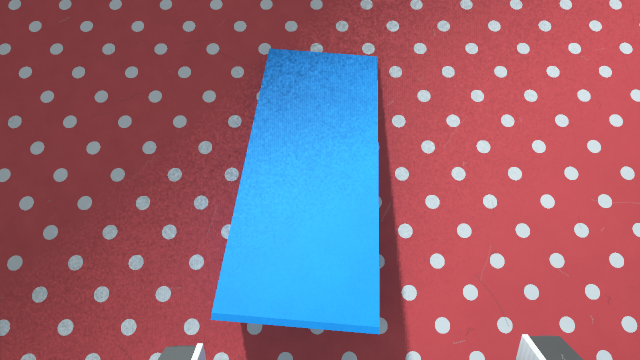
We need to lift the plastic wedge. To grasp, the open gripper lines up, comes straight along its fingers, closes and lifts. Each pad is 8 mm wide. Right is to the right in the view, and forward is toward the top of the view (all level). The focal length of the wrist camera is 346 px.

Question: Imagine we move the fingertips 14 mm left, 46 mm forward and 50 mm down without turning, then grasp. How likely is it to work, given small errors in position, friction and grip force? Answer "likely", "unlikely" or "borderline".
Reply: likely

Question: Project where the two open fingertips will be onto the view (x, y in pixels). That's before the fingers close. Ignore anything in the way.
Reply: (220, 199) and (401, 195)

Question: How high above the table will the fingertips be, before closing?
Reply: 7 mm
